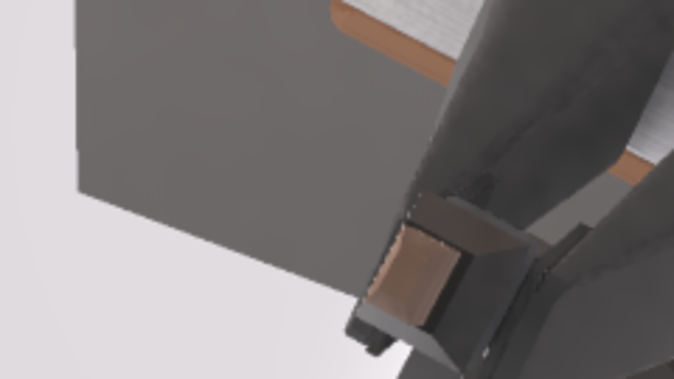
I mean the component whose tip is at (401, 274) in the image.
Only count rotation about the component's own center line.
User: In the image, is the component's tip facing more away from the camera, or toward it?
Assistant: Toward
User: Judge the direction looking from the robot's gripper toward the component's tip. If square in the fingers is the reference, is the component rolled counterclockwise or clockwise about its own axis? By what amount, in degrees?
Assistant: 0°
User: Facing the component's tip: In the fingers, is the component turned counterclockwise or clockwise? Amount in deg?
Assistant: 0°
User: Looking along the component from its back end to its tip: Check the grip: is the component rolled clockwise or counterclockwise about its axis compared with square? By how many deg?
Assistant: 0°
